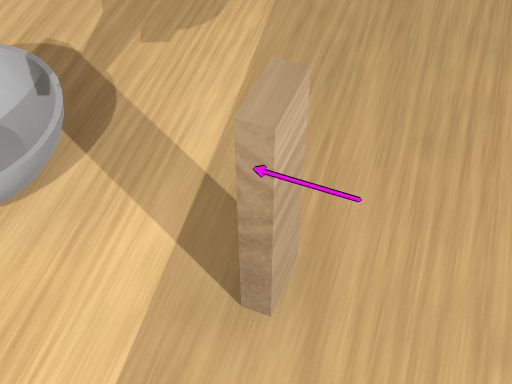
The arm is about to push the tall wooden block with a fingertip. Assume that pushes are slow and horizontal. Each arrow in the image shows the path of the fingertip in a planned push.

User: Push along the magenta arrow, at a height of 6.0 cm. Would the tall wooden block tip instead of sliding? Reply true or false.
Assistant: true

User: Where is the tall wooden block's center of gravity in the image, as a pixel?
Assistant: [271, 201]
